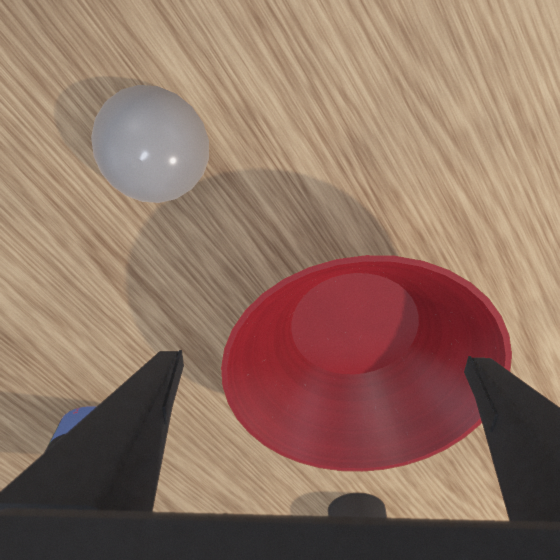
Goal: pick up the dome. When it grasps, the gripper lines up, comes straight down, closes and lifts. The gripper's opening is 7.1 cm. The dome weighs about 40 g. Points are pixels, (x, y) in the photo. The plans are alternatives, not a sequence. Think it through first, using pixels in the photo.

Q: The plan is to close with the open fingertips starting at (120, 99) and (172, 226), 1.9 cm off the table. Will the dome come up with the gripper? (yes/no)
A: Way in: clear.
The fingers overlap it by 1.2 cm from their tips.
They meet a corner or a slope.
That's too steep for friction to hold.
Answer: no

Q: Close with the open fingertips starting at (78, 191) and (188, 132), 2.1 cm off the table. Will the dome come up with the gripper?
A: Way in: clear.
The fingers overlap it by 1.1 cm from their tips.
They meet a corner or a slope.
That's too steep for friction to hold.
Answer: No
